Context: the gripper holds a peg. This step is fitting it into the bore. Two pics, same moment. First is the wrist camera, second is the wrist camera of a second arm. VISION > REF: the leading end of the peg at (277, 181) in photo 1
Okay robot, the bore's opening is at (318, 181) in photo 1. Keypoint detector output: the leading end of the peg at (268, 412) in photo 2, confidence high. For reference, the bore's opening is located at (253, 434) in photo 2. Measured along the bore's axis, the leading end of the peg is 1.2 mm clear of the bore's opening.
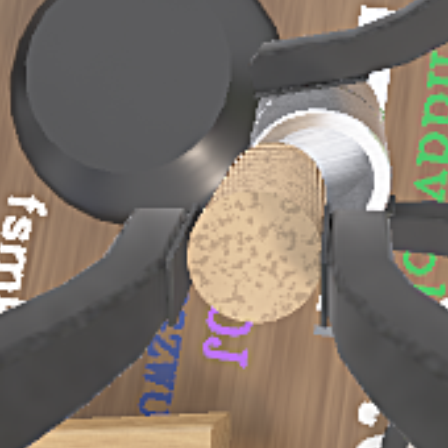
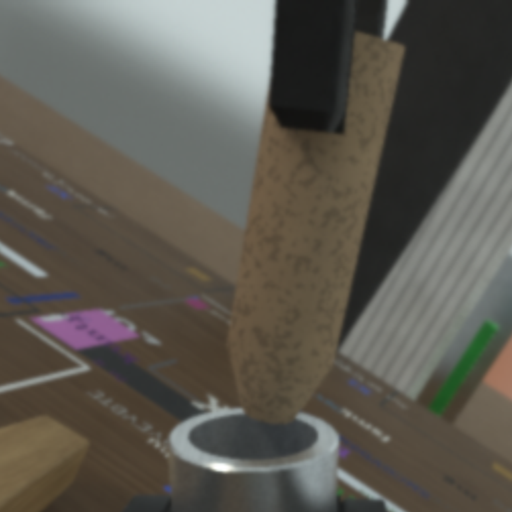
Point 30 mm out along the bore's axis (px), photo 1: (316, 260)
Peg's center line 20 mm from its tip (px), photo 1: (270, 205)
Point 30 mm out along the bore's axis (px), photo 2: (250, 209)
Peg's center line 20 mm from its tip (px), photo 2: (294, 277)
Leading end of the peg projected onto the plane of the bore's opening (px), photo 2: (268, 420)
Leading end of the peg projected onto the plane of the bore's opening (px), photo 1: (278, 178)
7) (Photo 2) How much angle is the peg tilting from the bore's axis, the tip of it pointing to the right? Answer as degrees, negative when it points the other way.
-10
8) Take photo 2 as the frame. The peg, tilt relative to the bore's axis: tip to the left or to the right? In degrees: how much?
10° left
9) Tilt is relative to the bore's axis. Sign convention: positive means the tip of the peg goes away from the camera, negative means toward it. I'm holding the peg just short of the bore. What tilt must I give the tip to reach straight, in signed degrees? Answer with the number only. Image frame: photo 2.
-3
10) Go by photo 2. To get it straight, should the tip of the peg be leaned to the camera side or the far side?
Lean it 3° to the camera side.
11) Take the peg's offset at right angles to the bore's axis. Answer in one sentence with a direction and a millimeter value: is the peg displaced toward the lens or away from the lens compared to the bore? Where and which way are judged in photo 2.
It is displaced 6 mm away from the lens.
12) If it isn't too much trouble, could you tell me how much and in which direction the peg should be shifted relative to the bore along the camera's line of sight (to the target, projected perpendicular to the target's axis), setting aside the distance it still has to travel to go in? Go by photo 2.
6 mm toward the camera
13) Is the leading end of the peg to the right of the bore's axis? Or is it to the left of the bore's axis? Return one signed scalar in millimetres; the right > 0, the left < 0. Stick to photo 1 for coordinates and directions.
-6
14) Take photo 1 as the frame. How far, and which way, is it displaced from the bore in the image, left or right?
6 mm left
